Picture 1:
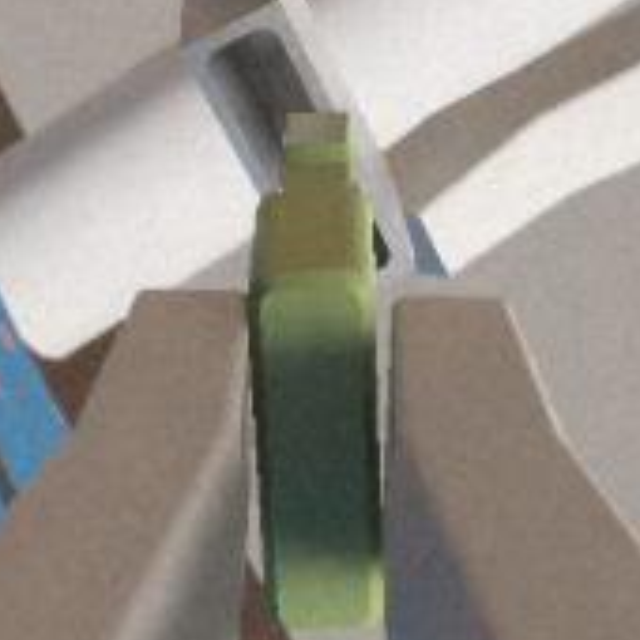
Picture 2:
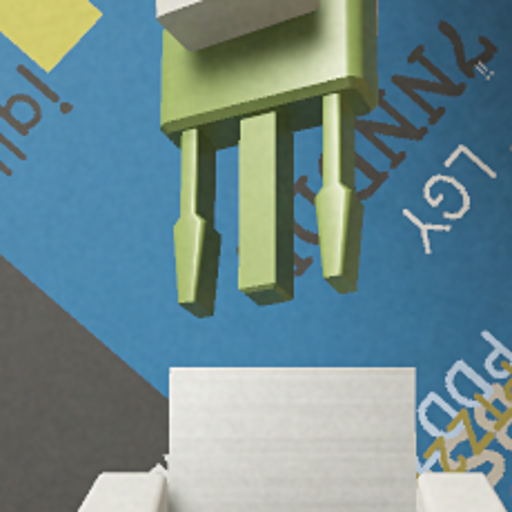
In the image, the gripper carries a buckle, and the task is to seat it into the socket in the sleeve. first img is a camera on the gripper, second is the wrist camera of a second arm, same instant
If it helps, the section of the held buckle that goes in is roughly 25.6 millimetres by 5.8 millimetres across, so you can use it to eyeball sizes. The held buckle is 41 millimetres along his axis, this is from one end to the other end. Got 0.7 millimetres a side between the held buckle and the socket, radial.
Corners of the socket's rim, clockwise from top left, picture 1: (201, 56), (271, 21), (396, 262), (329, 293)
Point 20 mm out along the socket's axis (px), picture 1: (311, 241)
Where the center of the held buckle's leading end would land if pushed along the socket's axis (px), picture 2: (266, 378)
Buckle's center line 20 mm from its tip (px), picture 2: (266, 155)
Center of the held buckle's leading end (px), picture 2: (266, 297)

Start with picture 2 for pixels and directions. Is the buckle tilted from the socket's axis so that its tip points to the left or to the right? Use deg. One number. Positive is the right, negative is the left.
0
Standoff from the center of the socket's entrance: 10.6 mm

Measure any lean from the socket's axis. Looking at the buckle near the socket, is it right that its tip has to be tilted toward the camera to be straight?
No

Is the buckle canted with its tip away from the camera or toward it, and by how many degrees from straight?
Tip toward the camera, 4°
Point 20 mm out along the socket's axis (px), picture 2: (292, 227)
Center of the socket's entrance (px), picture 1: (301, 162)
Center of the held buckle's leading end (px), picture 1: (322, 232)

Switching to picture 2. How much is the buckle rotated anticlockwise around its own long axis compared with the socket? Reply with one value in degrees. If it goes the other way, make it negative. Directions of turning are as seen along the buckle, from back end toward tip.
-24
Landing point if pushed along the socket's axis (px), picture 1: (316, 191)
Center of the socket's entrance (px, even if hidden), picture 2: (292, 378)
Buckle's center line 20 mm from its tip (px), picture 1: (320, 331)

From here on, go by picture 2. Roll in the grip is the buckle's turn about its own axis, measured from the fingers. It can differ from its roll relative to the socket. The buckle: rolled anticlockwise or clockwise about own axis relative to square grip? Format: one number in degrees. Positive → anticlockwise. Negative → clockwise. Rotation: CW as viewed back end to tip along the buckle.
4

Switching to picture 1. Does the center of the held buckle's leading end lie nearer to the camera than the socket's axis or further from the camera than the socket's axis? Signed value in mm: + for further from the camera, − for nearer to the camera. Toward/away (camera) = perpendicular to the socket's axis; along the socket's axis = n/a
3.1

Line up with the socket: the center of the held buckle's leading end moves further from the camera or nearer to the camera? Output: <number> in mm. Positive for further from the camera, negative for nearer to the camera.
-3.1

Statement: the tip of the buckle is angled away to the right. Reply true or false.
true

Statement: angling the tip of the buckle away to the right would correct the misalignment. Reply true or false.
false
